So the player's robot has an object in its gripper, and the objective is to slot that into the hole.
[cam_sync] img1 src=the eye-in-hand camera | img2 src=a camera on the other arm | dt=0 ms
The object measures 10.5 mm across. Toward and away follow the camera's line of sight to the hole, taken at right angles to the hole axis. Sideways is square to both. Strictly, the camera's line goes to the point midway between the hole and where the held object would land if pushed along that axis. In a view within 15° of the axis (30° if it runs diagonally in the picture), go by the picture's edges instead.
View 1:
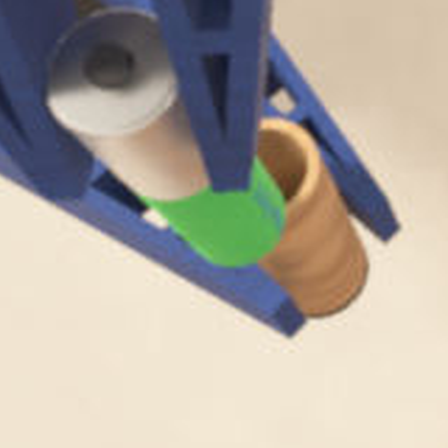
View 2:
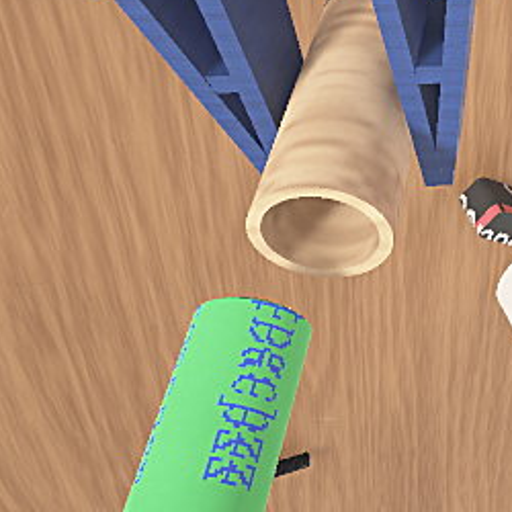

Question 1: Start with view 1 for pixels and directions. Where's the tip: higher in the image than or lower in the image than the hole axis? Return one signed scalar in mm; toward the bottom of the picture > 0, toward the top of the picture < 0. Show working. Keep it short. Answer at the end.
Tip at (237, 219), hole at (260, 170)
Gap along the axis ≈ 5.3 mm
Pushed straight in, it lands at (250, 237)
Its miss has a component of 67.2 px toward the bottom of the picture
Scale that way ≈ 8.28 px/mm
Offset = 67.2 / 8.28 = 8.1 mm
Answer: 8.1
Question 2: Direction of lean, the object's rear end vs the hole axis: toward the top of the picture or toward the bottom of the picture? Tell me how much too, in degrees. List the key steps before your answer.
Tip at (237, 219)
30 mm back along its center line: (162, 129)
If it were straight, that would be at (145, 84)
The difference has a component of 44.5 px toward the bottom of the picture
At about 10.43 px/mm, that's 44.5 / 10.43 = 4.3 mm
Its rear end leans asin(4.3 / 30) = 8° that way, so its tip points toward the top of the picture
Answer: Down, 8 degrees
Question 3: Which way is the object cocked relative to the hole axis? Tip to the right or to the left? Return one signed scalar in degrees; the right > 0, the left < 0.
-4
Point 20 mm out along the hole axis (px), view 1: (210, 87)
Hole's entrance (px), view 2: (320, 234)
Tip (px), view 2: (255, 319)
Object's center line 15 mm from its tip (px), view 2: (200, 495)
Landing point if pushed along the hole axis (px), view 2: (271, 271)
